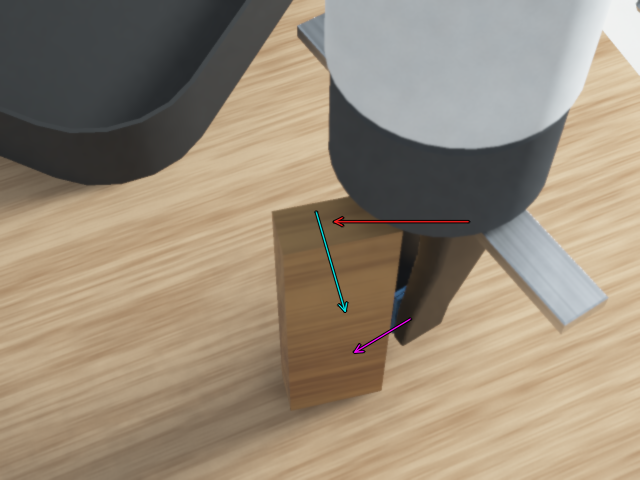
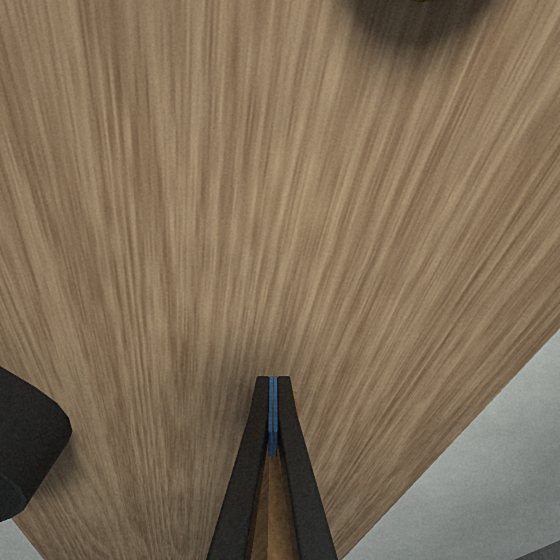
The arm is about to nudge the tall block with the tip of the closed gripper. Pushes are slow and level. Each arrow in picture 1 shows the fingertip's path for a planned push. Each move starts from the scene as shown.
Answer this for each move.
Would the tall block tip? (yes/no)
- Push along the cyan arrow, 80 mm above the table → yes
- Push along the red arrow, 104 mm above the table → yes
